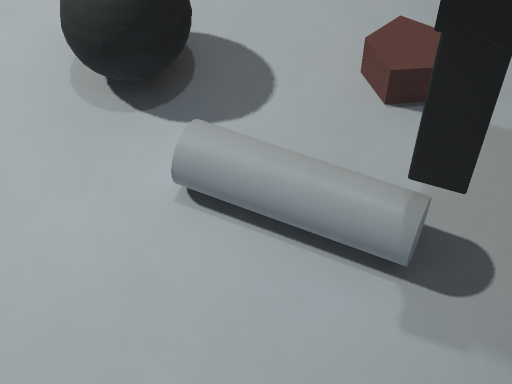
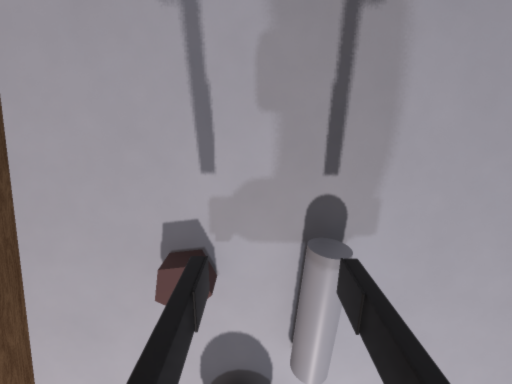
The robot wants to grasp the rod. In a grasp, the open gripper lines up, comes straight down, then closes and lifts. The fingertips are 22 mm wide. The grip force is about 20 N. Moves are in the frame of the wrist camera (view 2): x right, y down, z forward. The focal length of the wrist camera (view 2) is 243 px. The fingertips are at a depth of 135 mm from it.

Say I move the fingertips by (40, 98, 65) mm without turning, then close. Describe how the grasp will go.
It's held firmly, and lifts cleanly.

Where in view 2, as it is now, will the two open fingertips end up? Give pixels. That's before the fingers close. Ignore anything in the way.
(272, 366) and (359, 367)

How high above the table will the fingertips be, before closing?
14 mm

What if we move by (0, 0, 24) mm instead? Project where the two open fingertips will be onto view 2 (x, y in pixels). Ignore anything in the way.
(215, 261) and (326, 263)

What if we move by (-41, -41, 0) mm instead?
(134, 200) and (263, 202)

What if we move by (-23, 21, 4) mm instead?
(170, 308) and (296, 310)

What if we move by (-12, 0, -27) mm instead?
(170, 293) and (332, 296)

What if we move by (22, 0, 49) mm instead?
(249, 252) and (345, 253)

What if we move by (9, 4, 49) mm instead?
(233, 257) and (328, 259)
